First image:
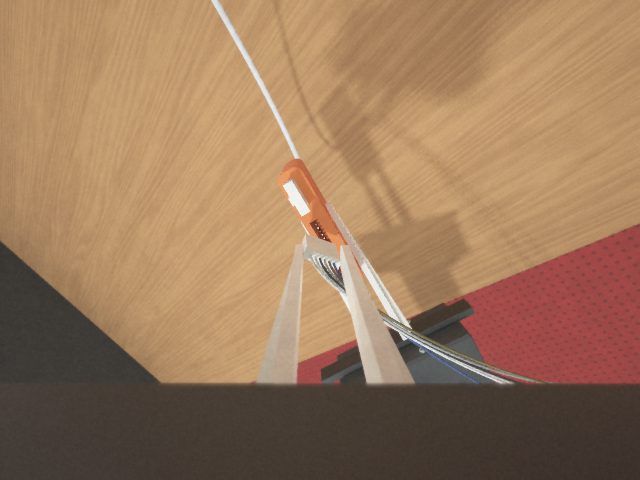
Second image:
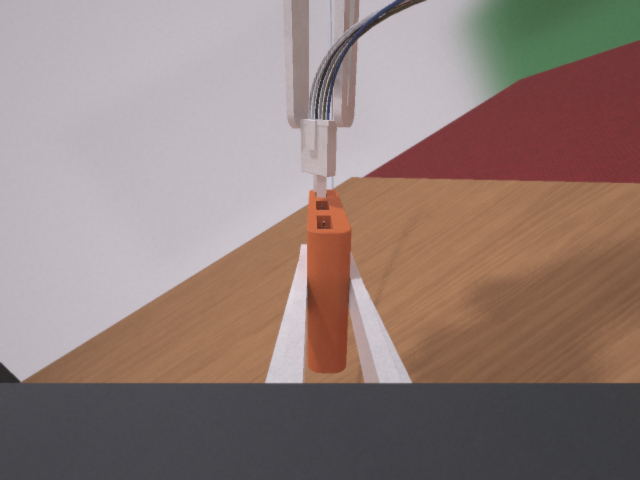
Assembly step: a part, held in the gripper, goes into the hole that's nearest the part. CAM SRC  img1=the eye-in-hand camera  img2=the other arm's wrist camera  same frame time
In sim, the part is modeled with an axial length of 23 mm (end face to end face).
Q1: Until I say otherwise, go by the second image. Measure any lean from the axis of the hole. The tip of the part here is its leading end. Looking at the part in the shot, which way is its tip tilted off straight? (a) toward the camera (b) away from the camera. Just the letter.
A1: b

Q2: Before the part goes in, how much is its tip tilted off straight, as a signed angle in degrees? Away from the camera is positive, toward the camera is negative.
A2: +3°

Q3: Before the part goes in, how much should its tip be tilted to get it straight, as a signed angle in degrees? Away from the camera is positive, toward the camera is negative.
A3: -3°

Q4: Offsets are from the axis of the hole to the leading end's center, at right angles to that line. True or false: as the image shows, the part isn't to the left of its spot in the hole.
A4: False

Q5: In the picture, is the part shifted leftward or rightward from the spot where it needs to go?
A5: It's shifted leftward.

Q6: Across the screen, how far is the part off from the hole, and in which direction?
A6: 2.1 mm to the left
